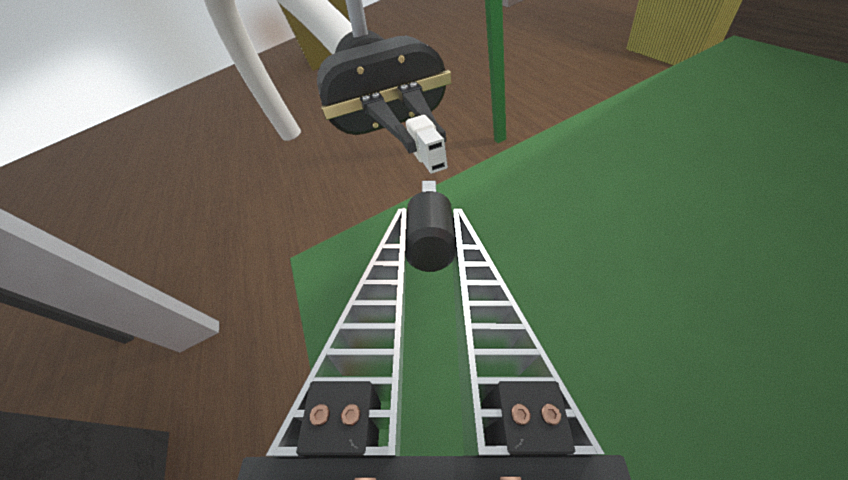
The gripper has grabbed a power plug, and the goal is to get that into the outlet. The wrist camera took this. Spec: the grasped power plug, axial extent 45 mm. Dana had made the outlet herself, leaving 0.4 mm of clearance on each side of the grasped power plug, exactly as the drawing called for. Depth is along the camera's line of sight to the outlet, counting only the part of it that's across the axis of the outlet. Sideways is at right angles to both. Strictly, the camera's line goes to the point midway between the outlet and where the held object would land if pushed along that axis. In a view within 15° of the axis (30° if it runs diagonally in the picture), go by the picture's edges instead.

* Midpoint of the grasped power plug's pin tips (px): (428, 192)
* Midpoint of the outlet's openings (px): (436, 156)
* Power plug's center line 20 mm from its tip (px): (429, 216)
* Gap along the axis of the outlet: 23.3 mm
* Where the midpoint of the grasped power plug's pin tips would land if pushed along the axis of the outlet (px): (415, 171)
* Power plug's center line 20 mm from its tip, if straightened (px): (442, 214)
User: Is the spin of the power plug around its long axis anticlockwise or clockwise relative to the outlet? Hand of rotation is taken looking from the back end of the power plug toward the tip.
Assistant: Clockwise
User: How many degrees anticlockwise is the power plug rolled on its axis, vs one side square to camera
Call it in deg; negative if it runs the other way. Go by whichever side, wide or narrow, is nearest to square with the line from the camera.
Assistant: -3
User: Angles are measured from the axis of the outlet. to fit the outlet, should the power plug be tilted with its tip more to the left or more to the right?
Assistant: left
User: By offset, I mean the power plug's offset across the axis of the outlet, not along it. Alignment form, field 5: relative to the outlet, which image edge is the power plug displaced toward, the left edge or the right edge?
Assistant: Left edge
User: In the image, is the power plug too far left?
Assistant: Yes
